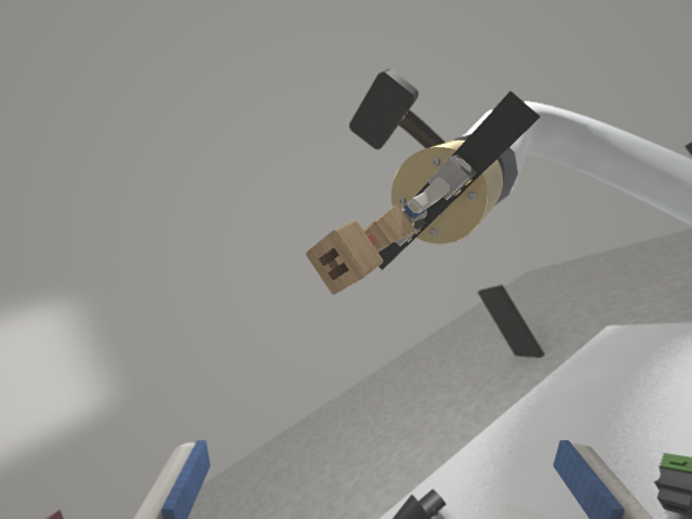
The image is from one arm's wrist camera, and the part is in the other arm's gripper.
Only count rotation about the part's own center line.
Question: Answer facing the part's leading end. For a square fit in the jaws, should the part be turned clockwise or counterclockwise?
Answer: counterclockwise

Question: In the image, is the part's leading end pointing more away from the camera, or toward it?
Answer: toward

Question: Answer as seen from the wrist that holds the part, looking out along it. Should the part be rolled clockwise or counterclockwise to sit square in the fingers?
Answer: clockwise

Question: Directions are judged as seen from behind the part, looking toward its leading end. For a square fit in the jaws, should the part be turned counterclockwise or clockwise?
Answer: clockwise

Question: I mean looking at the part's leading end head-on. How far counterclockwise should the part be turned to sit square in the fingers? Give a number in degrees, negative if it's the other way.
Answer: +12
